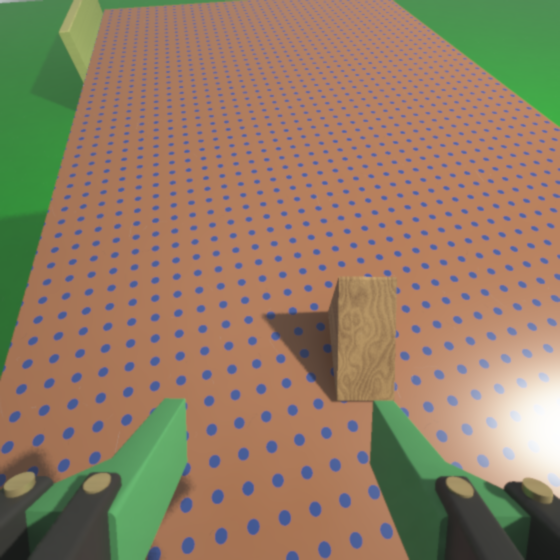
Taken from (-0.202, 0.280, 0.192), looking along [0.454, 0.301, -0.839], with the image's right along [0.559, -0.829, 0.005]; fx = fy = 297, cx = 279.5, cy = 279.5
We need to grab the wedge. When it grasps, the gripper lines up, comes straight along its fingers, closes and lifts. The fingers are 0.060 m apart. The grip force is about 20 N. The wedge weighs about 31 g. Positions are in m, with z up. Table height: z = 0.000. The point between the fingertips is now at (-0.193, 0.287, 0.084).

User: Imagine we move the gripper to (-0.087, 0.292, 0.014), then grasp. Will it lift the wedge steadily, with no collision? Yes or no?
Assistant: Yes
